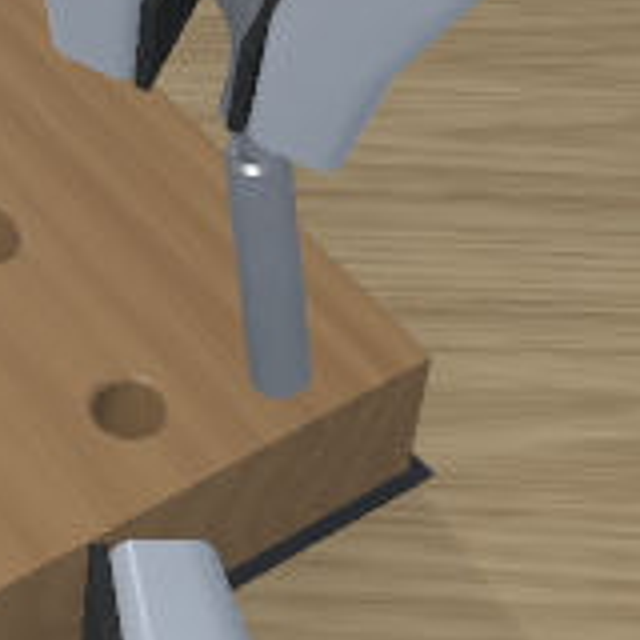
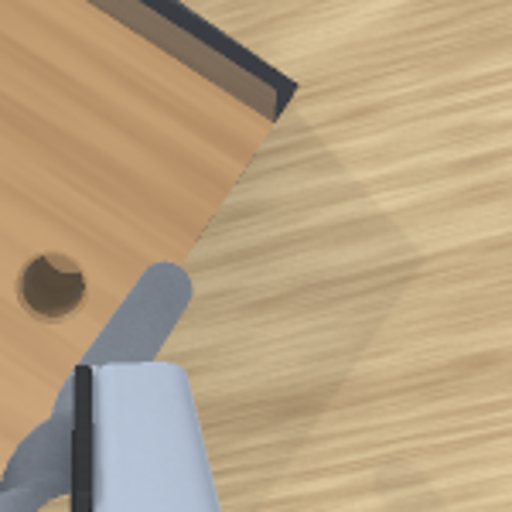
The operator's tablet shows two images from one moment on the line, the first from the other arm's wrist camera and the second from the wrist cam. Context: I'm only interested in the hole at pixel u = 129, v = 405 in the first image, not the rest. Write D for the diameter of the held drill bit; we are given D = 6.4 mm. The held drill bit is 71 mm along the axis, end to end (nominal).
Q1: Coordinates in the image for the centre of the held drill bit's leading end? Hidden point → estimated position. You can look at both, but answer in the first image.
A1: [280, 379]
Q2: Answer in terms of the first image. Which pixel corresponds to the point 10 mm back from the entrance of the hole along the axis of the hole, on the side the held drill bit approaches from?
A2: [135, 341]
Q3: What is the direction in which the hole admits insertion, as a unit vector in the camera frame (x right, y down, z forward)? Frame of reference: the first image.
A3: [-0.03, 0.81, 0.59]
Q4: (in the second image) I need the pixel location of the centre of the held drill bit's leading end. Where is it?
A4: [167, 286]
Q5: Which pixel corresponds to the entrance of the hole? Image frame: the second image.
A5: [52, 287]
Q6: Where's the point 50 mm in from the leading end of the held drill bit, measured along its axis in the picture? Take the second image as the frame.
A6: [35, 482]
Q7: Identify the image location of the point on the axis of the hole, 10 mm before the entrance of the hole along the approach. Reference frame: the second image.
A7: [40, 315]
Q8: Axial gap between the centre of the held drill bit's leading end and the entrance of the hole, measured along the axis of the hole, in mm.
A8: 8.4 mm
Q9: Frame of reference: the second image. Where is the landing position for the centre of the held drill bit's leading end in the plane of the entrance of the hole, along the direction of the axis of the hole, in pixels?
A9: [172, 264]
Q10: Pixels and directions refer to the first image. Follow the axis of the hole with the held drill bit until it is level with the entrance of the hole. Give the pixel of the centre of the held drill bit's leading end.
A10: [272, 433]
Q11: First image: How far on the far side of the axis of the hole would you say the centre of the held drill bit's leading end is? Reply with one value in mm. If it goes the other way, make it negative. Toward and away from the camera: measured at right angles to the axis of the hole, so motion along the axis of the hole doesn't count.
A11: -0.8
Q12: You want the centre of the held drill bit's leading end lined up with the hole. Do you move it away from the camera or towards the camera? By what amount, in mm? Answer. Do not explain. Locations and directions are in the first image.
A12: Away, 0.8 mm
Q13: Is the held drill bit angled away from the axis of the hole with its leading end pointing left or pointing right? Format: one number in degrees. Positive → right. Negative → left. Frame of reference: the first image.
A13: 10
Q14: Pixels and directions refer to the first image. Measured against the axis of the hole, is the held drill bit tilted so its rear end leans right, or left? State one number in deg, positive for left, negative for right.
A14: 10
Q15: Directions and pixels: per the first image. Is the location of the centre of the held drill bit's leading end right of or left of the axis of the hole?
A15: Right
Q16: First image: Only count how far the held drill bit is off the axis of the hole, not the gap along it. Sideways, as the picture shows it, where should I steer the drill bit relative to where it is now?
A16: Further left
